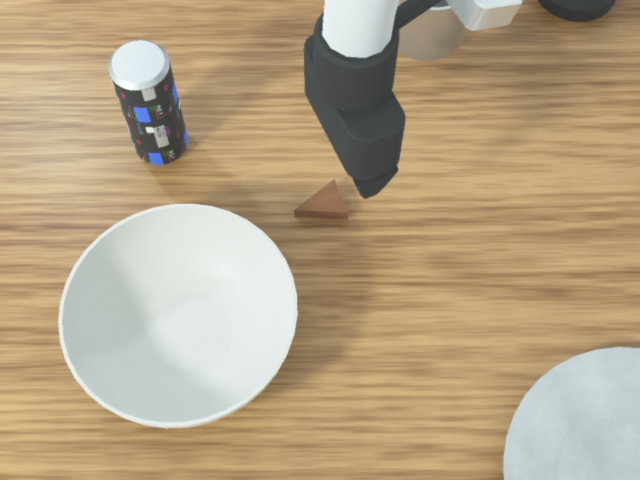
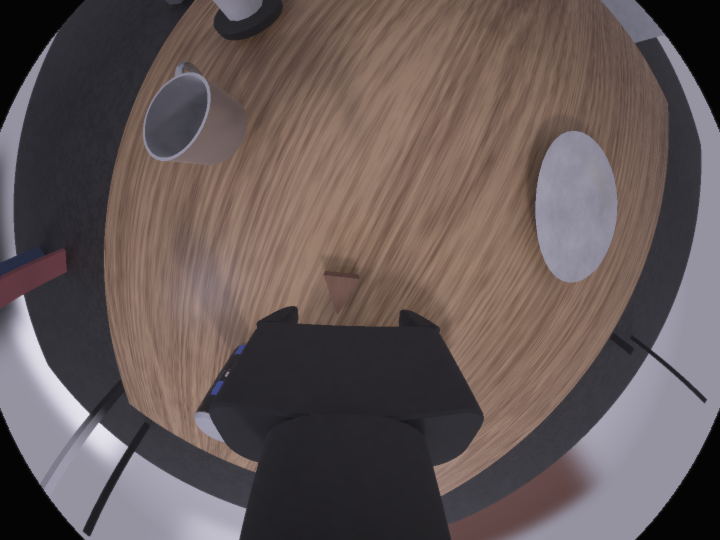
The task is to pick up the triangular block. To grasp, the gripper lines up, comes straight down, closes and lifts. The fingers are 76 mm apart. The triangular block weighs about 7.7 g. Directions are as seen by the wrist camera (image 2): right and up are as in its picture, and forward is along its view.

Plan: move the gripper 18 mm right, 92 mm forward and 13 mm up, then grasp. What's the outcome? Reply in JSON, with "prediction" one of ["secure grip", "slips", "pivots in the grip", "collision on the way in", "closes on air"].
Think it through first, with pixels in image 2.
Open fingertips: (334, 287) and (402, 289)
Their height above the table: 9 mm
Way in: a finger hits the triangular block at (333, 285).
Answer: {"prediction": "collision on the way in"}
